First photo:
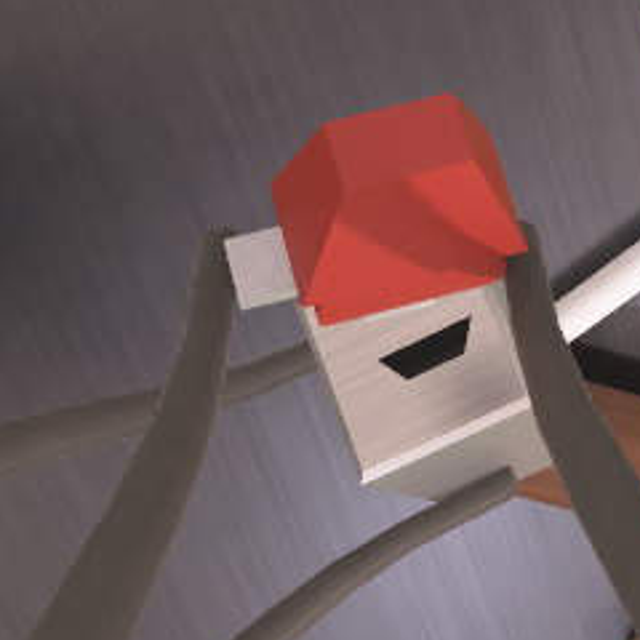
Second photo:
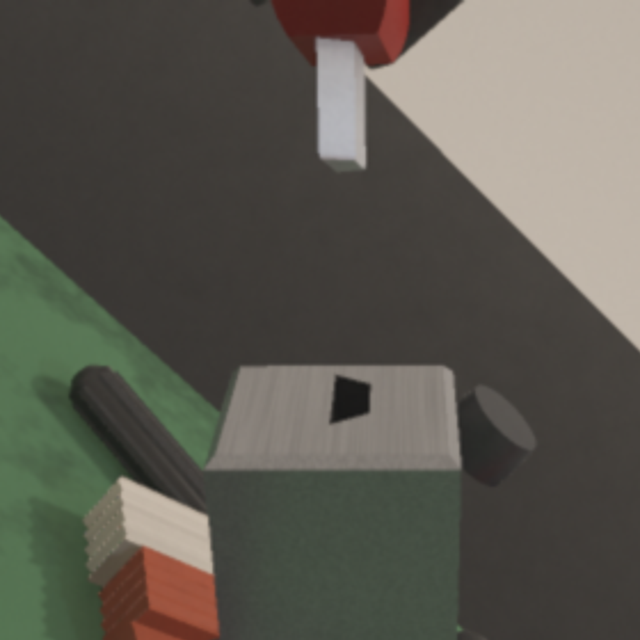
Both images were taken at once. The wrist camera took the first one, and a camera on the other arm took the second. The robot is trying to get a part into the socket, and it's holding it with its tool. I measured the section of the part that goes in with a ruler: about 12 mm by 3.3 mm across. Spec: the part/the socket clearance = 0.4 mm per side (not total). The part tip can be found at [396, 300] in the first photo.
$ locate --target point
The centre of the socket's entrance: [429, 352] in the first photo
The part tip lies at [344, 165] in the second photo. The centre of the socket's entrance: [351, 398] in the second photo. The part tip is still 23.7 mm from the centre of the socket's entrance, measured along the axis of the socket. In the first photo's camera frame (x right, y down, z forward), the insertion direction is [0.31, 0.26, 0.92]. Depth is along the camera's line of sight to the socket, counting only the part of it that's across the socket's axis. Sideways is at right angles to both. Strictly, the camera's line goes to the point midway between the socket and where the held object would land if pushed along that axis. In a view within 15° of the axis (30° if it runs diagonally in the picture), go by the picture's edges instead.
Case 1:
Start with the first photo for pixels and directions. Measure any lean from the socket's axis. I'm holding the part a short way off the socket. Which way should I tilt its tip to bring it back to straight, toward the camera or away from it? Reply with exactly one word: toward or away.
toward
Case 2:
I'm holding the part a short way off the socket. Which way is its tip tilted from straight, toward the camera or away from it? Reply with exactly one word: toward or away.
away
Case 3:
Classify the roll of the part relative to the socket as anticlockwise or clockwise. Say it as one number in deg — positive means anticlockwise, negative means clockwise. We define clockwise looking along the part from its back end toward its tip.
-5.1
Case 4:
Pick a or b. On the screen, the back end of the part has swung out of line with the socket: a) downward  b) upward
b
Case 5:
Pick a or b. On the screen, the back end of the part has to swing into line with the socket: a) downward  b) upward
a
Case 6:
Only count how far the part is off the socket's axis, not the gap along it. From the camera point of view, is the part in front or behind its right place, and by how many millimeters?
In front, 2.3 mm
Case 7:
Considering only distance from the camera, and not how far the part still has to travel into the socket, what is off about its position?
It is too close to the camera
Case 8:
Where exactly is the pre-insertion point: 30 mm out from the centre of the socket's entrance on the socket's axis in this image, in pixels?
[344, 307]
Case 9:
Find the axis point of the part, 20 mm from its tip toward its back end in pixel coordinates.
[397, 231]
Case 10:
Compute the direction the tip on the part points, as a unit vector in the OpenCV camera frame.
[-0.02, 0.40, 0.92]
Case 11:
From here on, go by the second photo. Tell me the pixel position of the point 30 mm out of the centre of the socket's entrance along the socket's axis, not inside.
[343, 109]
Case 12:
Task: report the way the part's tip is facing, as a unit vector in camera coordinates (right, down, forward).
[0.01, 0.98, 0.19]
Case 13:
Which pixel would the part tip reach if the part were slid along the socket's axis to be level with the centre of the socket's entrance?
[350, 383]
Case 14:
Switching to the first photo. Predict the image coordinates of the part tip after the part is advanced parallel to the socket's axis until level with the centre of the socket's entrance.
[457, 337]
